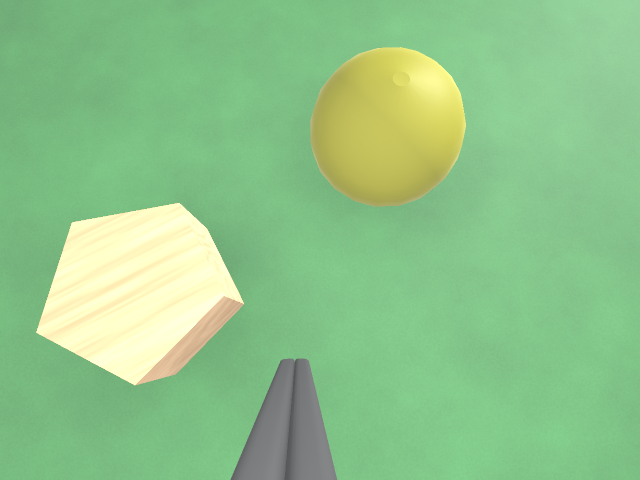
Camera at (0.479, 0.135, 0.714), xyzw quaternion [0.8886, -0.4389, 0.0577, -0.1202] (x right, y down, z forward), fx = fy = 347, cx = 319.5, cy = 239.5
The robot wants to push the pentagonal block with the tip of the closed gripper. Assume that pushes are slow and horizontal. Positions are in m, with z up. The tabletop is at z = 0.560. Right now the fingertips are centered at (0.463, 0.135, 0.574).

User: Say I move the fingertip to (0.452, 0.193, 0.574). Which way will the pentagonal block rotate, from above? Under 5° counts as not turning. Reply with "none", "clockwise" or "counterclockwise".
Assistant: none
